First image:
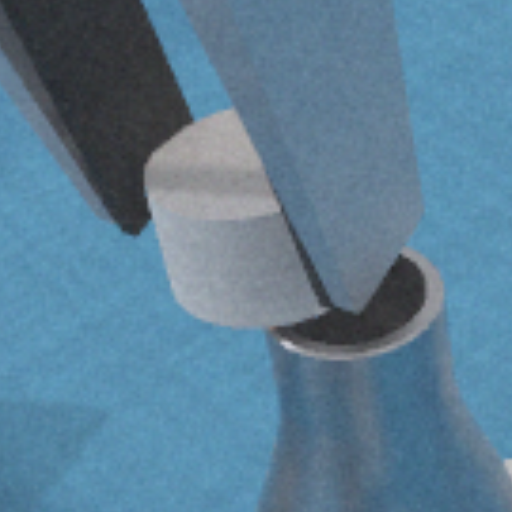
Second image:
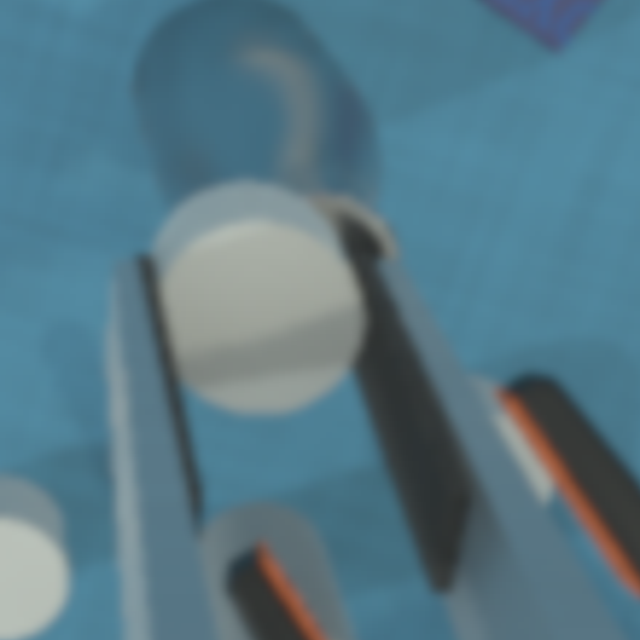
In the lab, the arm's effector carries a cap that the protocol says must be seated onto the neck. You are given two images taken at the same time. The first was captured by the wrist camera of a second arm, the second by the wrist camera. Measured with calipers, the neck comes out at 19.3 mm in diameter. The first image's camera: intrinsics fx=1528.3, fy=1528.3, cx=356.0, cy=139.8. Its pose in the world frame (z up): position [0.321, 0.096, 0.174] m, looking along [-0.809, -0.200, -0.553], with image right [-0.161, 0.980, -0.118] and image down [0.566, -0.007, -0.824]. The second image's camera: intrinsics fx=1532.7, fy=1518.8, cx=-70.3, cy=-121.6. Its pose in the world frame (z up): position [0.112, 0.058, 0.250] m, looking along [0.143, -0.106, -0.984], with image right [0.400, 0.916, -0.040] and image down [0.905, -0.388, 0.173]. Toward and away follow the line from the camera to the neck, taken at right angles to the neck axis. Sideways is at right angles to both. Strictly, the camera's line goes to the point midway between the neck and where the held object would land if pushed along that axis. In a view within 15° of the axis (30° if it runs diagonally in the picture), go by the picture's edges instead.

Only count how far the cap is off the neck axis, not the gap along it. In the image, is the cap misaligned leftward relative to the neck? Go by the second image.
Yes
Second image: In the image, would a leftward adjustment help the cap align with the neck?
No
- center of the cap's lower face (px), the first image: [277, 263]
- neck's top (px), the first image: [351, 293]
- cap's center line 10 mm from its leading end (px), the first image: [260, 184]
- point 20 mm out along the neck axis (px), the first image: [326, 135]
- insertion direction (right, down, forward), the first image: [0.12, 0.82, 0.55]
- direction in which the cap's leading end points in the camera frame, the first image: [0.16, 0.85, 0.50]
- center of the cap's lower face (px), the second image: [246, 271]
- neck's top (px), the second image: [322, 269]
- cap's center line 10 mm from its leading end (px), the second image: [255, 306]
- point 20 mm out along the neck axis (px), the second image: [361, 347]
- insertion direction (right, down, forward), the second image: [0.04, -0.17, 0.98]
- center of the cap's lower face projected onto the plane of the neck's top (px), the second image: [245, 268]
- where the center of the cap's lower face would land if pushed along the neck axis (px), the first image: [279, 270]
